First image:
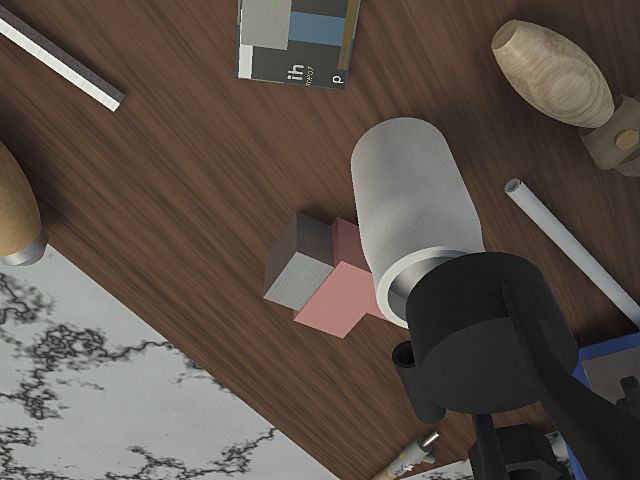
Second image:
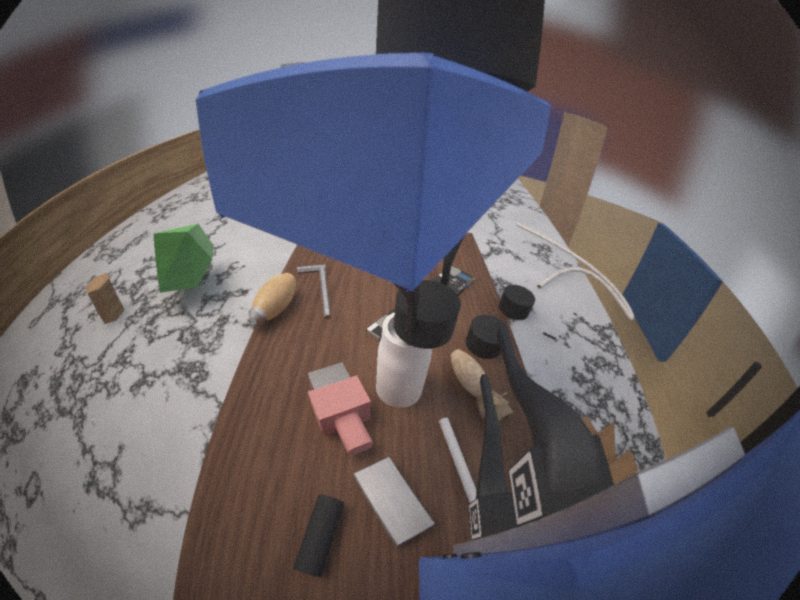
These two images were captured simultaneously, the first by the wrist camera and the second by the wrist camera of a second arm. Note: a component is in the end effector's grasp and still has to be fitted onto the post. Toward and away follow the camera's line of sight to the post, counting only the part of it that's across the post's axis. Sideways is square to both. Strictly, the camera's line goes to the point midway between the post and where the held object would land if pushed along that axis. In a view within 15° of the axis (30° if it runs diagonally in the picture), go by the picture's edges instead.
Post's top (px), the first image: (436, 293)
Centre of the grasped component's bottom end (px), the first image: (474, 303)
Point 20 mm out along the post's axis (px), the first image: (454, 358)
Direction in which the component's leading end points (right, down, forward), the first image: [-0.03, -0.64, 0.77]
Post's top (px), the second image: (408, 327)
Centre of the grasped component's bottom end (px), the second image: (423, 326)
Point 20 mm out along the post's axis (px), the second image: (412, 300)
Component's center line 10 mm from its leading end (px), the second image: (426, 312)
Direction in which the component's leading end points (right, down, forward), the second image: [-0.08, 0.77, 0.64]
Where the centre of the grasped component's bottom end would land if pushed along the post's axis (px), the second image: (422, 332)
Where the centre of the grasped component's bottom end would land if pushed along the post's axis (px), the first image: (469, 289)
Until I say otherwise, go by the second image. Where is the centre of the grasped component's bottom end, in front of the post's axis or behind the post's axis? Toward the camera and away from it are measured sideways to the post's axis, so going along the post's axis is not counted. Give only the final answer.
In front
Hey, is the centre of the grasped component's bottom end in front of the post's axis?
Yes
